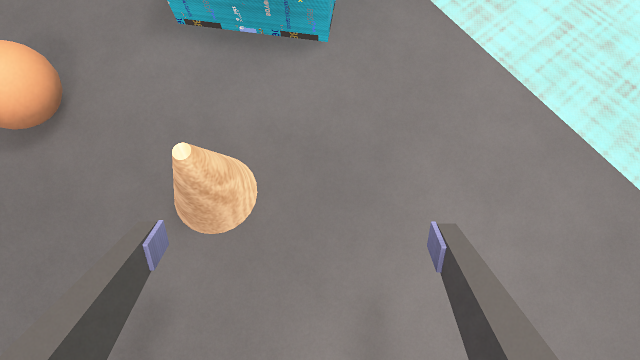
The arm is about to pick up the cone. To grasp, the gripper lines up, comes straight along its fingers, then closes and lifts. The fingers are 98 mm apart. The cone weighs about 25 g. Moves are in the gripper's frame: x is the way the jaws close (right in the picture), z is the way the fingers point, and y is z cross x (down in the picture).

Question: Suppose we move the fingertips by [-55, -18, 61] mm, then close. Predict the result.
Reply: It's held firmly, and lifts cleanly.
